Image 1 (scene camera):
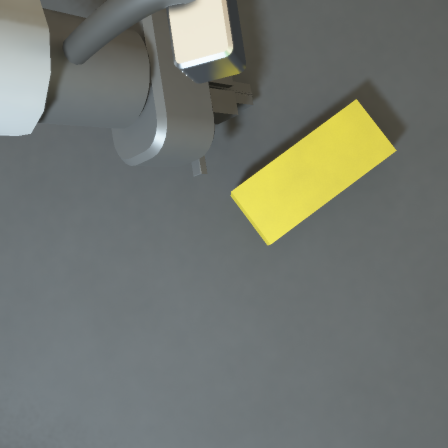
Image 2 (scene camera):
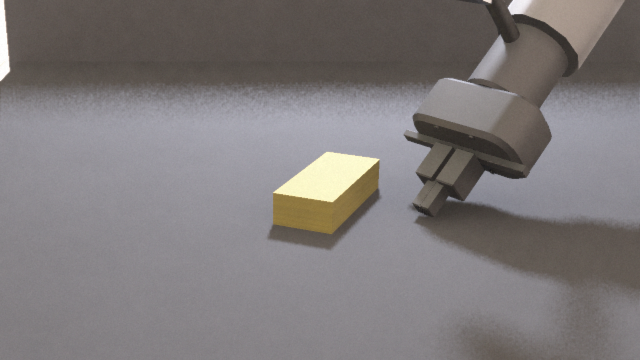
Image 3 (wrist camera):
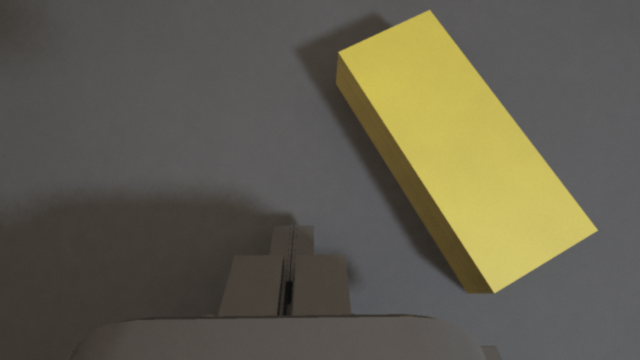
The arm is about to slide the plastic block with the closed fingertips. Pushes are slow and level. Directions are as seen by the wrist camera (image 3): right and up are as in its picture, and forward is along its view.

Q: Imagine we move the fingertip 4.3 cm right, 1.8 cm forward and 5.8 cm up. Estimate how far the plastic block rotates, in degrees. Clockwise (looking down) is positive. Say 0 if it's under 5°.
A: 24
